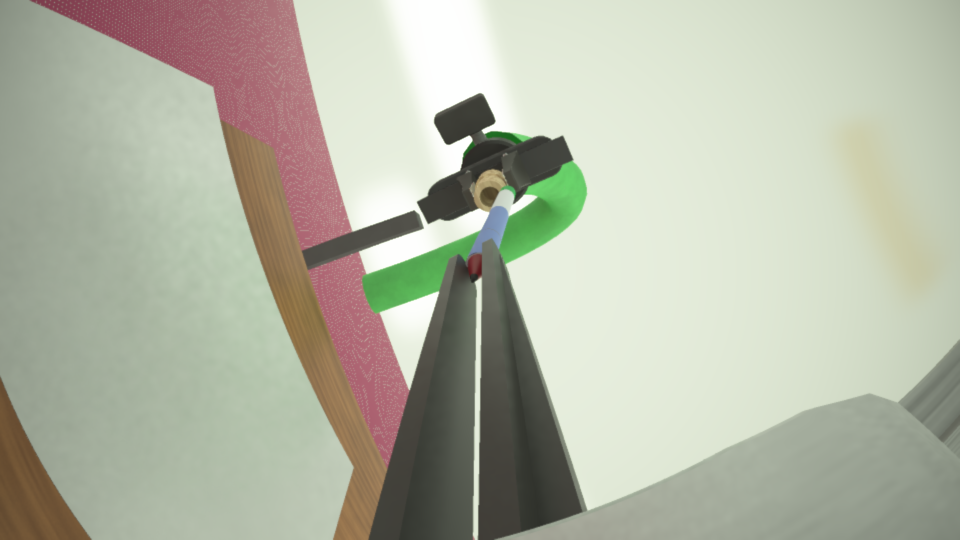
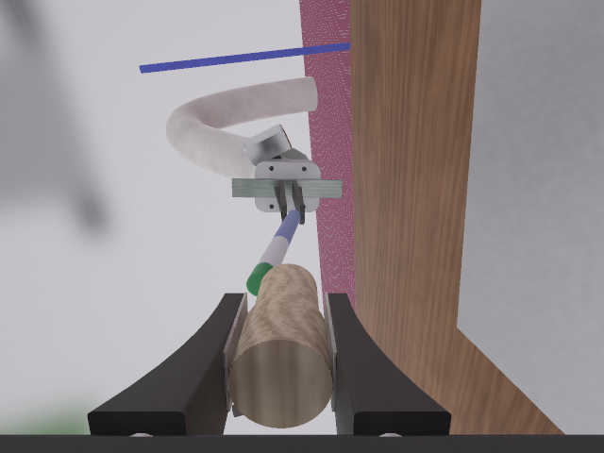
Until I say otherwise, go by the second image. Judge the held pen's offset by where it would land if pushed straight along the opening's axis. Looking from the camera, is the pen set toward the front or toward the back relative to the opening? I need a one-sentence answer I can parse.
It is set toward the back.
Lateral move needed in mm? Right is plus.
11 mm
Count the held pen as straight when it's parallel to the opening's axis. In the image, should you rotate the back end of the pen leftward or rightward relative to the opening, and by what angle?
Leftward, 5°
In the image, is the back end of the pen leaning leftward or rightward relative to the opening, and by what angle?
Rightward, 5°
